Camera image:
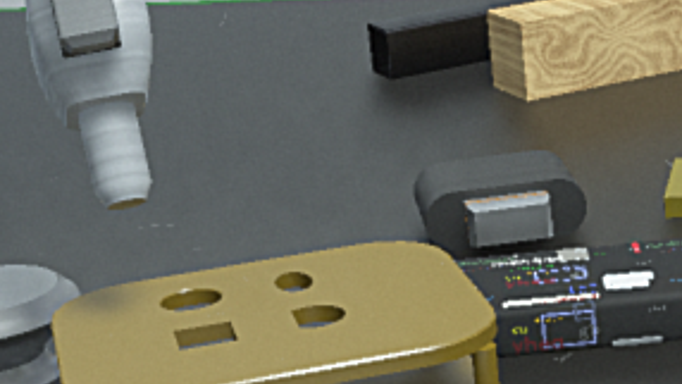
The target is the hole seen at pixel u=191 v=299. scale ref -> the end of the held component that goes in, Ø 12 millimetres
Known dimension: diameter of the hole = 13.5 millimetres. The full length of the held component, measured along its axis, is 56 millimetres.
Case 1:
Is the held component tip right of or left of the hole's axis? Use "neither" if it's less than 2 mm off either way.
left

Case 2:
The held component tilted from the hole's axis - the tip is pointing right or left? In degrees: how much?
right, 4°

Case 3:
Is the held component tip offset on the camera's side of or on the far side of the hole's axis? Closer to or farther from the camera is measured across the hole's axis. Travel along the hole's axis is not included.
camera's side

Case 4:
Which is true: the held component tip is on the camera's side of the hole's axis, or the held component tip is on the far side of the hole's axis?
camera's side

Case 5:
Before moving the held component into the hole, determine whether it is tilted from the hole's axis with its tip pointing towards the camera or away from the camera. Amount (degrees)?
towards, 29°

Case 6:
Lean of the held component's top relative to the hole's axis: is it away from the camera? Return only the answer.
yes
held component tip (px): x=126, y=204
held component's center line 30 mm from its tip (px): x=96, y=69
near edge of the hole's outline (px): x=193, y=309
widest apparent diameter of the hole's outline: 62 px
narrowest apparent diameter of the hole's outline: 20 px
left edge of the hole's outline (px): x=160, y=303
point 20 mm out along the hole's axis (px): x=178, y=211
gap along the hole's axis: 26 mm
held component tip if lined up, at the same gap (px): x=174, y=186
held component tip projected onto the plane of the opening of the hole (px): x=144, y=318
